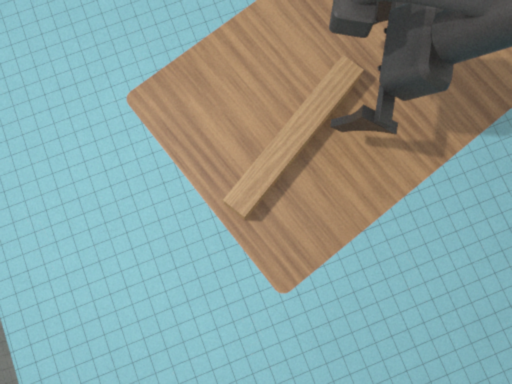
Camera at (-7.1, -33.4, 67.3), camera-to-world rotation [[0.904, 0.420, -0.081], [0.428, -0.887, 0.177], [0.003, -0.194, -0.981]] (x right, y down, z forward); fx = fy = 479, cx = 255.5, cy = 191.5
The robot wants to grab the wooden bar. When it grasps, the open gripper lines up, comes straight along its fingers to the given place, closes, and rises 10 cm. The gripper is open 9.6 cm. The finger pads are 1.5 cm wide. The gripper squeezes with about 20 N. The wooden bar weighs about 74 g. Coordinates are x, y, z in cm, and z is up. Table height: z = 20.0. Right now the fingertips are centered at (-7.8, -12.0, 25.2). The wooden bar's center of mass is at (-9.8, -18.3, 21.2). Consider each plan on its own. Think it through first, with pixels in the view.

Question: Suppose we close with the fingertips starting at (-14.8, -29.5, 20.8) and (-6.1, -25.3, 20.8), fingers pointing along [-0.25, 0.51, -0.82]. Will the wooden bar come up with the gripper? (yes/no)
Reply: Open fingertips: (200, 216) and (299, 215)
Their height above the table: 0.8 cm
Way in: clear.
The fingers overlap it by 1.5 cm from their tips.
They meet a corner or a slope.
That's too steep for friction to hold.
Answer: no

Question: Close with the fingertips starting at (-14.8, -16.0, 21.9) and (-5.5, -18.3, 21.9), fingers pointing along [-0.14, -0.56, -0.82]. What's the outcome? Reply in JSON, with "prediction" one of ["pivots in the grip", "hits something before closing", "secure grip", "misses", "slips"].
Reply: Open fingertips: (259, 94) and (335, 152)
Their height above the table: 1.9 cm
Way in: clear.
The fingers overlap it by 1.2 cm from their tips.
Width at the pads: 2.6 cm
Once gripped, the pads press on it head-on.
Weight: about 74 g
Center of mass: (294, 136)
The pads can hold that.
Answer: {"prediction": "secure grip"}

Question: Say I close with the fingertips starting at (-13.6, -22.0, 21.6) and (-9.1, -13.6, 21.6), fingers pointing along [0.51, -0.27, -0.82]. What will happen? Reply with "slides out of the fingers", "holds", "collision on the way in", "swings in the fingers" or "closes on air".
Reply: Open fingertips: (244, 152) and (320, 97)
Their height above the table: 1.6 cm
Way in: a finger hits the wooden bar at (320, 82).
Answer: collision on the way in
